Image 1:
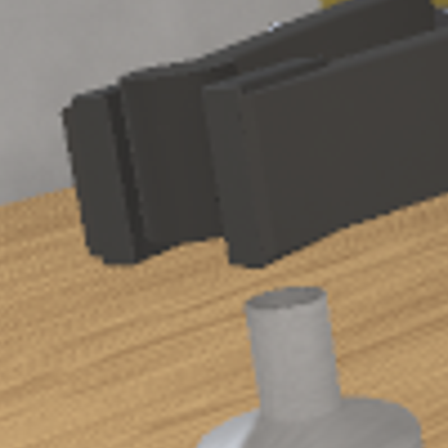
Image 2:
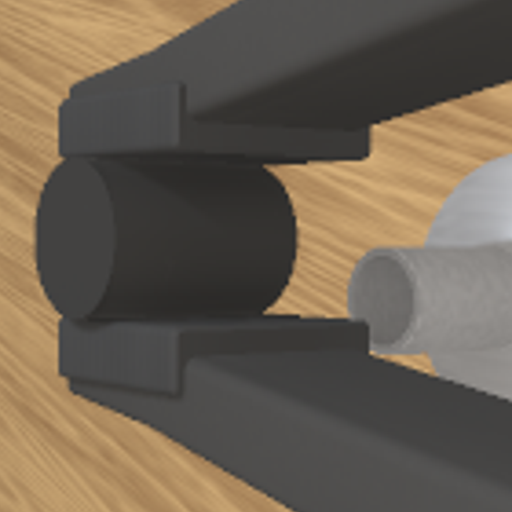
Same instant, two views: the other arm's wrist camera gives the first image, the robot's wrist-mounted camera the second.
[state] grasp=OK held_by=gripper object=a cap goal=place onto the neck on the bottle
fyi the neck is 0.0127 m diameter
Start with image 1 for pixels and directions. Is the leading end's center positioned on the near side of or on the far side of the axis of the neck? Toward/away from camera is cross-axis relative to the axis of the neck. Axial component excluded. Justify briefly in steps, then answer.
Image 1: leading end at [203, 230], neck at [284, 297]
Image 2: leading end at [252, 239], neck at [382, 300]
Let g be the gap along the axis, d the offset away from image 1's camera, and s the offset to the right in image 1
s ≈ -10.5 mm
In image 1 it looks 11.6 mm out along the axis: 0.97 g + 0.24 d + 0.01 s = 11.6
In image 2 it looks 14.5 mm out along the axis: 0.74 g - 0.56 d - 0.38 s = 14.5
Solving: g = 12.6 mm, d = -2.1 mm
Final answer: near side
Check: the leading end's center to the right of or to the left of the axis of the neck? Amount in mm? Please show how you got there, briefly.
Leading end at [203, 230], neck at [284, 297]
Gap along the axis ≈ 12.6 mm
Pushed straight on, it lands at [217, 311]
Its miss has a component of 69.0 px left
Scale that way ≈ 6.6 px/mm
Offset = 69.0 / 6.6 = 10.5 mm
Final answer: left, 10.5 mm
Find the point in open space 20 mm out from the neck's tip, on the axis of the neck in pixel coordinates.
[265, 167]
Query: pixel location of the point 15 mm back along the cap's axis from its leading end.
[187, 129]
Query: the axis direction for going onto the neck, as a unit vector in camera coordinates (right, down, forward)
[0.15, 0.94, 0.31]
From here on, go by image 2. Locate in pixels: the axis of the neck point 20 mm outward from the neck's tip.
[243, 304]
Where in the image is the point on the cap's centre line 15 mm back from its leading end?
[142, 238]
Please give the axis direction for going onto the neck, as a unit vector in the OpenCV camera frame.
[0.84, 0.00, 0.55]
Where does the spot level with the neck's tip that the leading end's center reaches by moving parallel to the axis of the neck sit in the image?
[336, 239]
